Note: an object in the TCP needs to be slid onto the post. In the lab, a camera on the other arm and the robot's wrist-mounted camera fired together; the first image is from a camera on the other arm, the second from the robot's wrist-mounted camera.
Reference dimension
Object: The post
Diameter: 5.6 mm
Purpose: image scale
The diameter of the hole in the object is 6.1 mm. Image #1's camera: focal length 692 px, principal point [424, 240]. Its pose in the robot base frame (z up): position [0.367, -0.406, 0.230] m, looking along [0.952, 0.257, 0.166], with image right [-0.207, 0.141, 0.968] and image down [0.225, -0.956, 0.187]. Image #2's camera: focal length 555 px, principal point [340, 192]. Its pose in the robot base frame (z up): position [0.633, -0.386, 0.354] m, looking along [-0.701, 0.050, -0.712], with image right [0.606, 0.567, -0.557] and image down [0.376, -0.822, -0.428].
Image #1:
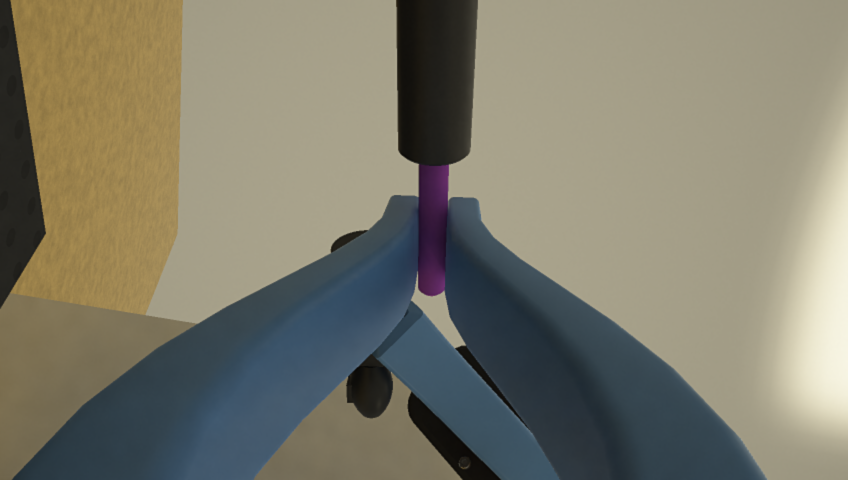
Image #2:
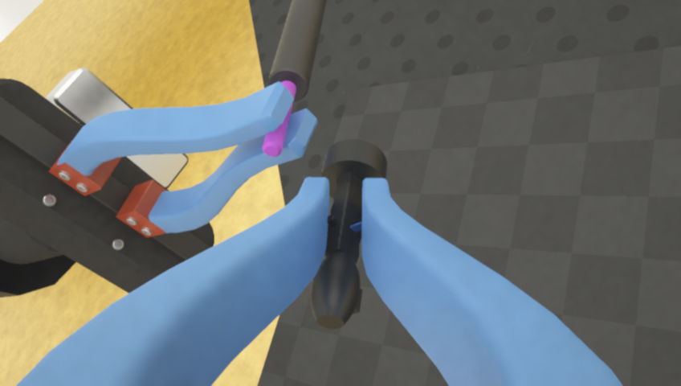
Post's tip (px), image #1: [431, 290]
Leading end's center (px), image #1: [368, 247]
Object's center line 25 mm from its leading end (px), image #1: [370, 334]
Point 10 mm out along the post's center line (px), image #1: [430, 327]
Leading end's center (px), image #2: [355, 161]
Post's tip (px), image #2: [271, 151]
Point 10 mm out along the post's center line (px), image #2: [265, 175]
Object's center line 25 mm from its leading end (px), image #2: [344, 232]
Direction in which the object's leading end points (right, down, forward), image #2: [0.13, -0.74, 0.66]
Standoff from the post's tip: 2.1 mm
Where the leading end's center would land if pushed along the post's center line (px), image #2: [356, 156]
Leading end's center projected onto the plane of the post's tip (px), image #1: [368, 239]
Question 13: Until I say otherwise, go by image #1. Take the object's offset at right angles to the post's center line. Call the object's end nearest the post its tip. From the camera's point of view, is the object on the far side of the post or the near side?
The far side
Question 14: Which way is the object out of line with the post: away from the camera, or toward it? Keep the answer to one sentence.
It is out of line away from the camera.
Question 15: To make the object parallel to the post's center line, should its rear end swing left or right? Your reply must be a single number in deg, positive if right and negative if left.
1
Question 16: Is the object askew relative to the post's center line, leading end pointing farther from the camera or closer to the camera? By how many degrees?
4° farther
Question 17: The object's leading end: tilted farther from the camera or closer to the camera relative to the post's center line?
Farther
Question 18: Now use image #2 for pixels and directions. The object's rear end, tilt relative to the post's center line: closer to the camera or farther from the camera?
Farther
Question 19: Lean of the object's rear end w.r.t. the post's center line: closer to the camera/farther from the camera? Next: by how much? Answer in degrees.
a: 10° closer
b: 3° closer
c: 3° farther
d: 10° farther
c
